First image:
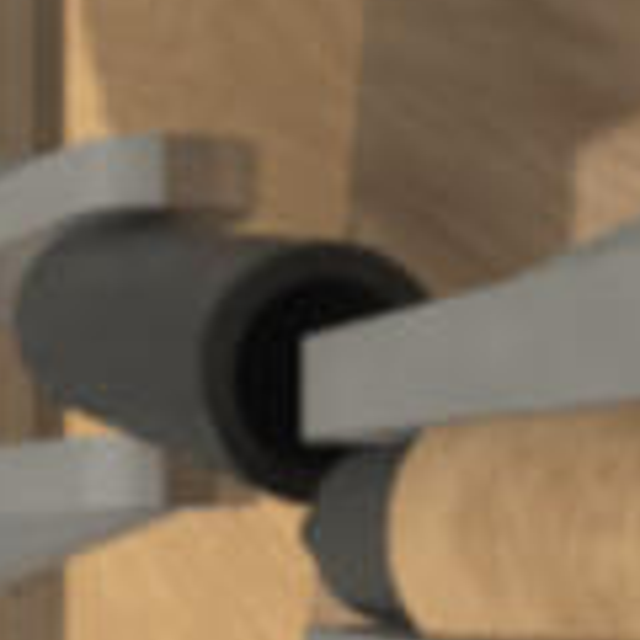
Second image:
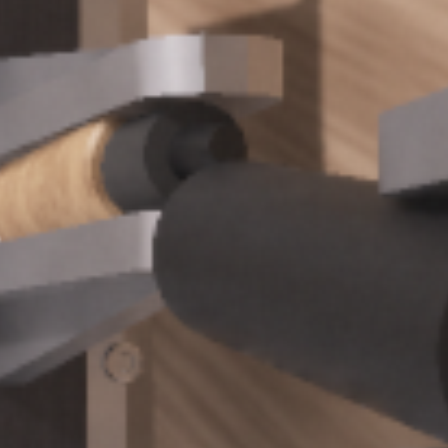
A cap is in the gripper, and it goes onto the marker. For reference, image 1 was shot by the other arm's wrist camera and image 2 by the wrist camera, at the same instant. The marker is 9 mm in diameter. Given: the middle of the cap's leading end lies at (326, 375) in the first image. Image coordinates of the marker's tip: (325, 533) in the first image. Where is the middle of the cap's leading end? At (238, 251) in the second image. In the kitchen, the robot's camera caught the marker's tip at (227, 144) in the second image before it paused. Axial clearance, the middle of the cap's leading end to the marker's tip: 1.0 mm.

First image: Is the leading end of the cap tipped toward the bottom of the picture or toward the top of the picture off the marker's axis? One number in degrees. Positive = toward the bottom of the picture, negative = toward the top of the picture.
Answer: 7
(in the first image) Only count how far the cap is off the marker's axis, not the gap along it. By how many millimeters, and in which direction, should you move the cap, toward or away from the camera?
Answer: 1 mm toward the camera
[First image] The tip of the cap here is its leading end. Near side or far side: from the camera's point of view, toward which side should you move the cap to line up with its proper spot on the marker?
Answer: Near side
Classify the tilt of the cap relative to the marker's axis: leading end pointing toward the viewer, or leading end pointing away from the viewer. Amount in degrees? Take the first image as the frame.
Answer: Toward, 4°
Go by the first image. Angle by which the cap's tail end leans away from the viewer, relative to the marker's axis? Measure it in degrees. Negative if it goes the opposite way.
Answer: 4
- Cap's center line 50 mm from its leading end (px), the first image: (111, 321)
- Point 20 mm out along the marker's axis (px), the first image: (203, 533)
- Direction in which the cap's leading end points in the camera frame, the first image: [0.21, 0.13, -0.97]
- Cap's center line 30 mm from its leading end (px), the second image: (398, 299)
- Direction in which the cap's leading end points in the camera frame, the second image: [-0.31, -0.11, 0.95]
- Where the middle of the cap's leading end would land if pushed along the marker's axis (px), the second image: (234, 252)
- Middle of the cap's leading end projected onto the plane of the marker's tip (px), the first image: (333, 374)
